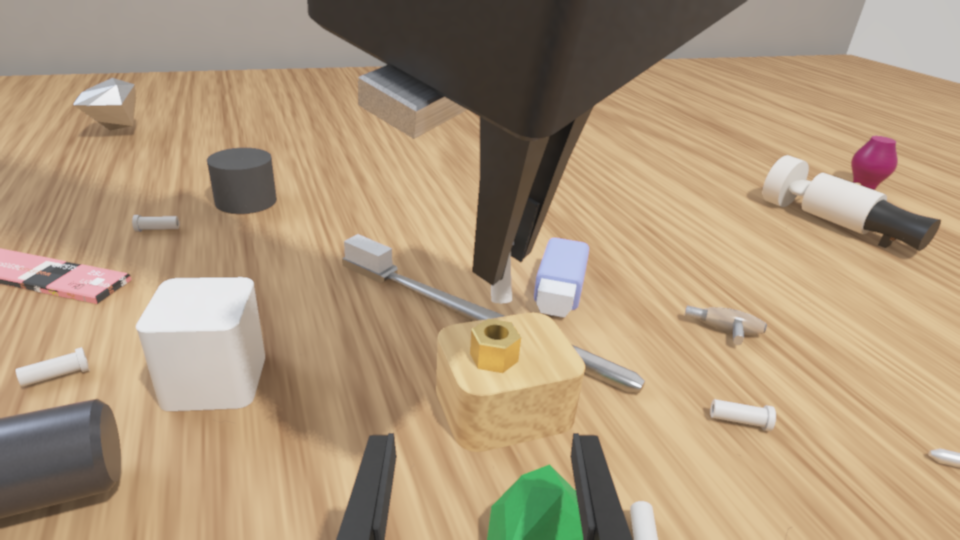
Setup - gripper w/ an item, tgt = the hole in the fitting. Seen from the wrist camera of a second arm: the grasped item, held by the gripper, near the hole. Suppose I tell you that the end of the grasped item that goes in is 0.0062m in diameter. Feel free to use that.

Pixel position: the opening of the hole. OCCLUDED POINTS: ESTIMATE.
(496, 332)
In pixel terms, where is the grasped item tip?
(501, 300)
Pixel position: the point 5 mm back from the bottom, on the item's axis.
(501, 284)
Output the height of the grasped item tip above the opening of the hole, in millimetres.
13 mm
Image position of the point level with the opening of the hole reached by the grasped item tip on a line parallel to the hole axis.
(498, 333)
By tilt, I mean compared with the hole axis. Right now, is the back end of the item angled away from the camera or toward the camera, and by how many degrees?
Away from the camera, 15.7 degrees
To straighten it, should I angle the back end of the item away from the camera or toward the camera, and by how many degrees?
Toward the camera, 15.7 degrees
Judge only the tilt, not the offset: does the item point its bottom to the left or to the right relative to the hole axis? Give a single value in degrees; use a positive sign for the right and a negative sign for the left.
7.0
